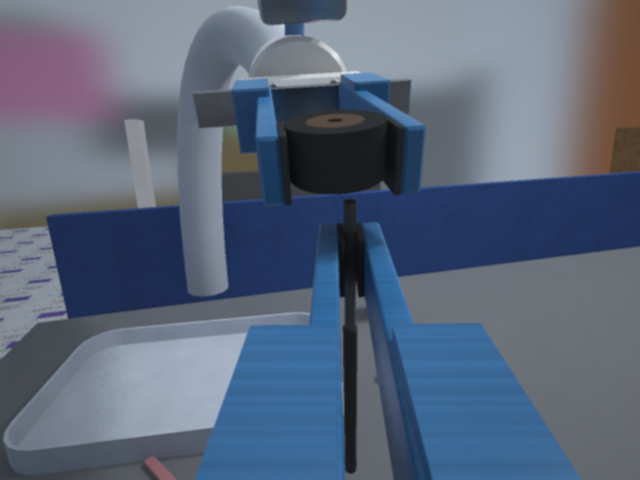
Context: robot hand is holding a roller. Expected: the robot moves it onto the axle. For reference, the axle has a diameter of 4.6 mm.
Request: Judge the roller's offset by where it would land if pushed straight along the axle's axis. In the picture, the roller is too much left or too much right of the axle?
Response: Too much left
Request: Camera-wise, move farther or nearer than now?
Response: Nearer
